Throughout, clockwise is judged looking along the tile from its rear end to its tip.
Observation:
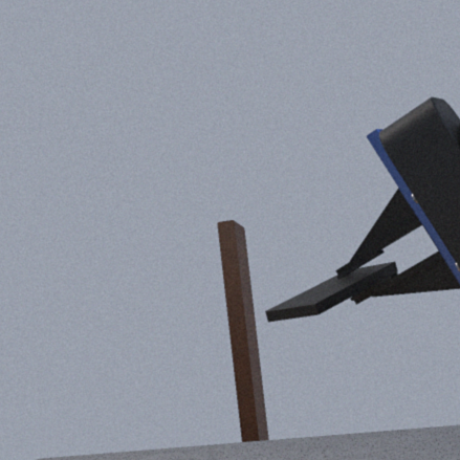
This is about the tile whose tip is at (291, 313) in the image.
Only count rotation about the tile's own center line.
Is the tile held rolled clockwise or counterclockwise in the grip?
counterclockwise
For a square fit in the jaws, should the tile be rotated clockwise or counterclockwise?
clockwise
